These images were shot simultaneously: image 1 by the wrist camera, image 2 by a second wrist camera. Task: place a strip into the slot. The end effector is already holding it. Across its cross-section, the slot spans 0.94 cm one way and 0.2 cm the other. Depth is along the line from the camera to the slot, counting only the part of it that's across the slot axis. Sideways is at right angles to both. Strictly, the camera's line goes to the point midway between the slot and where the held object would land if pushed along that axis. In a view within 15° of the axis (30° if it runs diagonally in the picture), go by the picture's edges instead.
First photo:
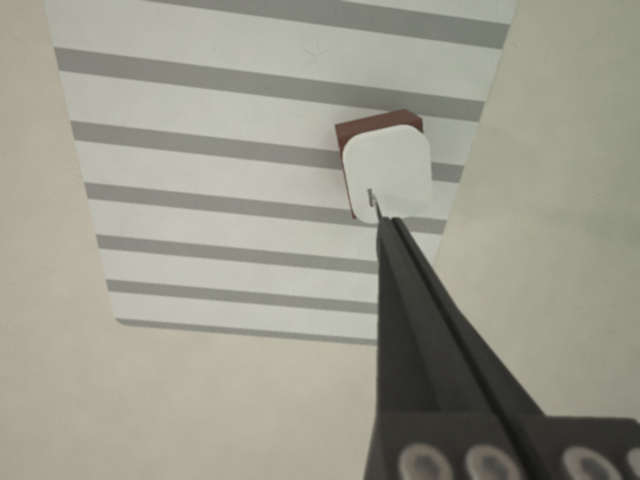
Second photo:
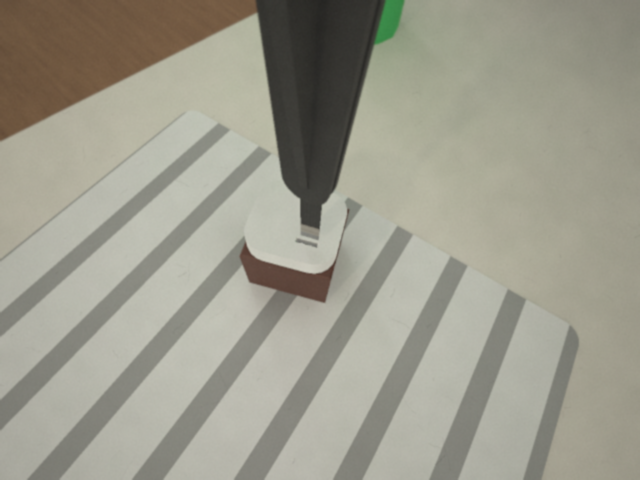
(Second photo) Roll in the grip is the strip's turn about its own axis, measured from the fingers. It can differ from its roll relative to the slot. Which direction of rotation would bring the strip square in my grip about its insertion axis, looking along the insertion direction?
Clockwise
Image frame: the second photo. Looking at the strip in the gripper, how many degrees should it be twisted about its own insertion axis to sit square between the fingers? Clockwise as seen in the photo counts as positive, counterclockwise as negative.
12°
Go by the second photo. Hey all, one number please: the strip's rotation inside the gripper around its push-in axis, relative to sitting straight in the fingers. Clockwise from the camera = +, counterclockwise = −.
-12°
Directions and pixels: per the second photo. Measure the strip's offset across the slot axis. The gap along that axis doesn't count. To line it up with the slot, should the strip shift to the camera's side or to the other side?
the camera's side
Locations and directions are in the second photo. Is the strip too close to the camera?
No.
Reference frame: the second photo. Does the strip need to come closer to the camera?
Yes.
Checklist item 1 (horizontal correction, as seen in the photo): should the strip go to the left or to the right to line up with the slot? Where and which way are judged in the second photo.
Left
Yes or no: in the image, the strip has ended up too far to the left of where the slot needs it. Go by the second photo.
No
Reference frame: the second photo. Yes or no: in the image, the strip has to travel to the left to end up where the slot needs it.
Yes
